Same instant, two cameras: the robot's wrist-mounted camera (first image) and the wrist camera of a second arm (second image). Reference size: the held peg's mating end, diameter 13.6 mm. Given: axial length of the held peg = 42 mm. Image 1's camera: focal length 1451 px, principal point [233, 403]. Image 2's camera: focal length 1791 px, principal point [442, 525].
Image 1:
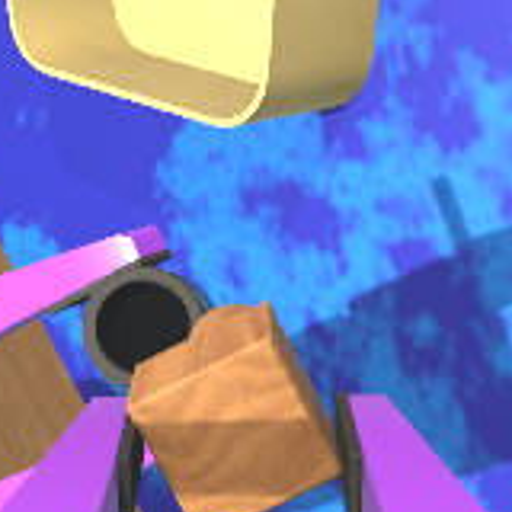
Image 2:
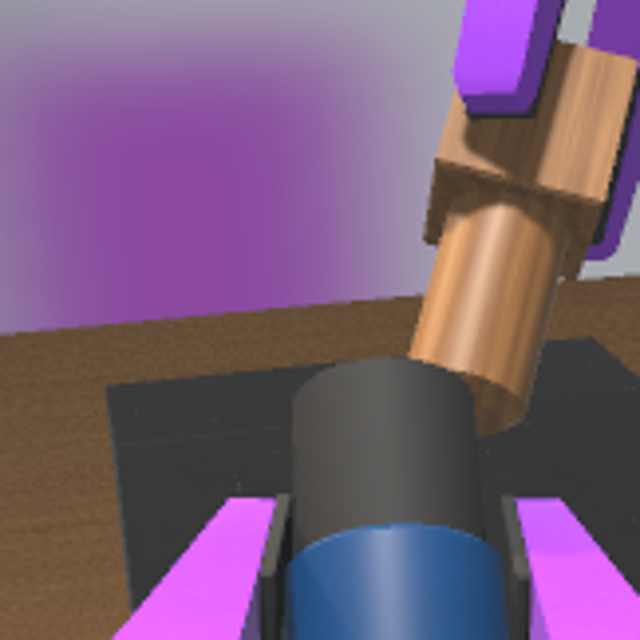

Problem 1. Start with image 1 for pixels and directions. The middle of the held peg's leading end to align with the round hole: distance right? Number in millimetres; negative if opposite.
-13.5

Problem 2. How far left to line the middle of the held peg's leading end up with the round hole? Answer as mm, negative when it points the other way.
13.5
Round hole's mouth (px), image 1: [142, 327]
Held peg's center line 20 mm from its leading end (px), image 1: [235, 387]
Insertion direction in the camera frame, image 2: [0.07, 0.90, -0.42]

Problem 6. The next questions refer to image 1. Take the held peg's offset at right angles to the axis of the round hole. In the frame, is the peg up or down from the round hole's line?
It's down from the line in the frame.

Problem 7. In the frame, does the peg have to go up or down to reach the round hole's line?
It has to go up in the frame.

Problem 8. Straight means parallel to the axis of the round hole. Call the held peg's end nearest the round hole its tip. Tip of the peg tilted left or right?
Left

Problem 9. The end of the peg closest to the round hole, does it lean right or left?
It leans left.
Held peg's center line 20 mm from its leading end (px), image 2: [501, 253]
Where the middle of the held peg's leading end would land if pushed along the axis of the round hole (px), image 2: [461, 449]
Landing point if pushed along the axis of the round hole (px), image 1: [236, 349]
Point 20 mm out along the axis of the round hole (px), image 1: [127, 316]
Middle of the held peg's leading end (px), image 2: [459, 416]
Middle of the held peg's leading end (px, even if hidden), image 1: [235, 348]
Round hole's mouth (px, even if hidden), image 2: [382, 401]

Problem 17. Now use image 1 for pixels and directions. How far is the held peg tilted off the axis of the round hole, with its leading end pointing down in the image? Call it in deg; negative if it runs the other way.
-18

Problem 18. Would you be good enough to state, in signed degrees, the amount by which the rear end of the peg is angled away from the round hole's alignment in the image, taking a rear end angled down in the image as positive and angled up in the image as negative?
+18°
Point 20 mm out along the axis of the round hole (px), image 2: [372, 232]

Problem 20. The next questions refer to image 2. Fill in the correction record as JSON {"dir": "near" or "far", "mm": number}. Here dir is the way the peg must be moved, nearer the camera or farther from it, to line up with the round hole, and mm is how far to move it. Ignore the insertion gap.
{"dir": "near", "mm": 11.6}

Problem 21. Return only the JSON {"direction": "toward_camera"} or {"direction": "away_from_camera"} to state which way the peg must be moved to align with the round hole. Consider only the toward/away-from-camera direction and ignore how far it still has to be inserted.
{"direction": "toward_camera"}
